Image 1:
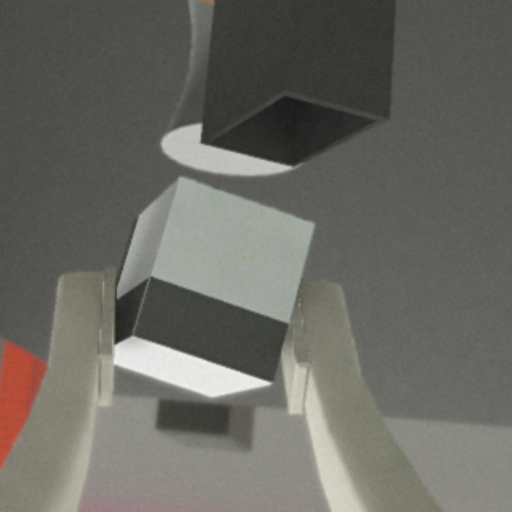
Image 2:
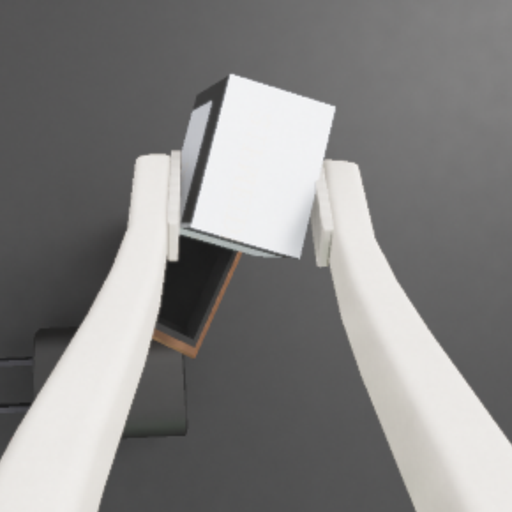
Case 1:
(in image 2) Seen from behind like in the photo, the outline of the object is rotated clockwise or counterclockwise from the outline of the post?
counterclockwise
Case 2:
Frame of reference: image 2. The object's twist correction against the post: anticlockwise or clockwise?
The twist correction is clockwise.
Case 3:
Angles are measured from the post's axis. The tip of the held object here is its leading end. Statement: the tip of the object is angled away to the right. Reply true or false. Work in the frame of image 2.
false
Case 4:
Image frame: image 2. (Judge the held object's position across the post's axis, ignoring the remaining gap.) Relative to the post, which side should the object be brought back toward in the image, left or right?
Left
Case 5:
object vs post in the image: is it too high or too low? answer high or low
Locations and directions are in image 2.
high
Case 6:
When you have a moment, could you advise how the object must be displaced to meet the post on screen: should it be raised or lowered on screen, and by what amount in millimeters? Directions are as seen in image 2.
Lowered, 17.2 mm
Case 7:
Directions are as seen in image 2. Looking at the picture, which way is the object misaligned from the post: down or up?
Up
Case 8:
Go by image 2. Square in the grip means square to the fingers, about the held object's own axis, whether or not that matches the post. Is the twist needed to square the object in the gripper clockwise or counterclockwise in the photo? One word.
counterclockwise
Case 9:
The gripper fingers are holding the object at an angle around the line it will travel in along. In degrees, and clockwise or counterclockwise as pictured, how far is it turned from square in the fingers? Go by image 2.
13 degrees, clockwise
